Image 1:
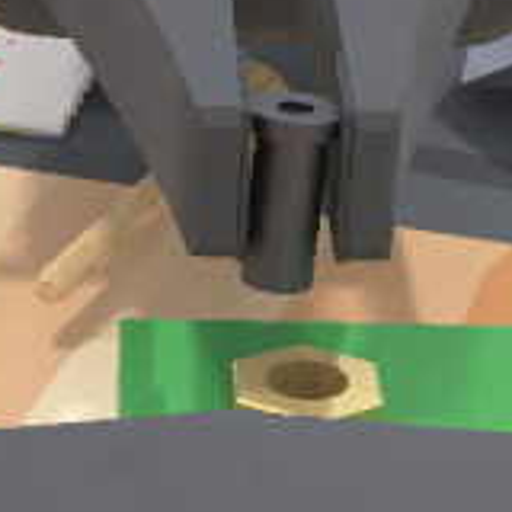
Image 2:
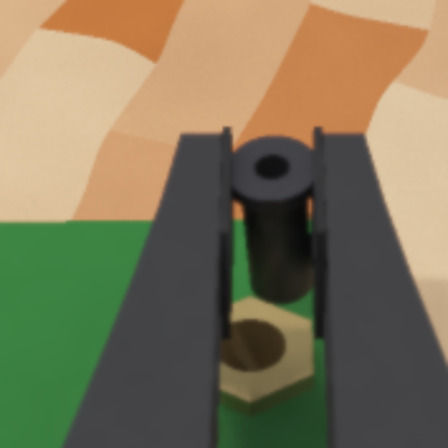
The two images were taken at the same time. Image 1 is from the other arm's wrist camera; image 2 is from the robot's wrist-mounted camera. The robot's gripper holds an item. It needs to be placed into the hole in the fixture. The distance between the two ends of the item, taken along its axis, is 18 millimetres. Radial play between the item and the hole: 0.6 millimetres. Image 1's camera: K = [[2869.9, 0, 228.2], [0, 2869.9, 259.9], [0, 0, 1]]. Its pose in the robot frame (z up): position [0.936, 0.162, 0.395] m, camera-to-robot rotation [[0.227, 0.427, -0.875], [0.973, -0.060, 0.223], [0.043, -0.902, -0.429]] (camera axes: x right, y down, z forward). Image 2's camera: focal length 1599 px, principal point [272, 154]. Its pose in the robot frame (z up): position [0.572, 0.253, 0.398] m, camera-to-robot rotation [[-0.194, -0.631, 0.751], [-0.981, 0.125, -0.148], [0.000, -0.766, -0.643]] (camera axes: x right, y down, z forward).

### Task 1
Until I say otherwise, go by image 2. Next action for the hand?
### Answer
Swing the item's upper end 3.4 degrees right and 4.1 degrees to the far side, pivoting on its tip. Move the item 0.0035 m left. Then slide it straight in.
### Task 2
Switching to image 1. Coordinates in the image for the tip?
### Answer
[276, 280]
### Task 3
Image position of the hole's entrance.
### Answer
[307, 380]
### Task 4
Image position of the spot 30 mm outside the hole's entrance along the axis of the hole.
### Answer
[324, 96]
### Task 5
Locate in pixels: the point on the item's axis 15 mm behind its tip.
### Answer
[292, 133]
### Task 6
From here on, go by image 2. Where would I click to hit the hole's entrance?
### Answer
[250, 345]
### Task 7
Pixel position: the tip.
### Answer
[281, 280]
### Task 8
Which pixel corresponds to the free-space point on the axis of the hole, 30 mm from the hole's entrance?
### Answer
[247, 143]
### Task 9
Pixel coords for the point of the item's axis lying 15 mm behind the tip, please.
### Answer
[273, 184]
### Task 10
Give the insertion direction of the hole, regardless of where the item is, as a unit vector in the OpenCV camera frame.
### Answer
[0.00, 0.77, 0.64]
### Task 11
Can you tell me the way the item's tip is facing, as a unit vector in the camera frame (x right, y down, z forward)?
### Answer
[0.06, 0.72, 0.69]
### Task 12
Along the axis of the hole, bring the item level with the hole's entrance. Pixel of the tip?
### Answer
[281, 346]
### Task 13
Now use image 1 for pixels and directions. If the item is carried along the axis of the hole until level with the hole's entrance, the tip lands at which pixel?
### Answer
[270, 377]
